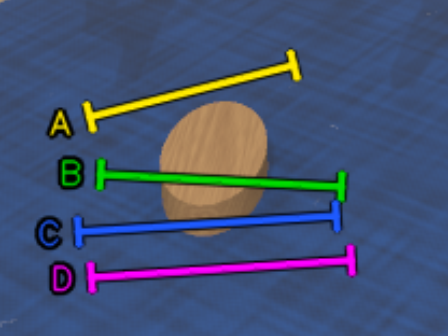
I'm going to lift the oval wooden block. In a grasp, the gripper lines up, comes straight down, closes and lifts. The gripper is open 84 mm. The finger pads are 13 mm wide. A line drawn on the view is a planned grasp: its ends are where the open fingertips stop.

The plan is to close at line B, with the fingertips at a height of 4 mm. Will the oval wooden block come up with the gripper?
Yes.
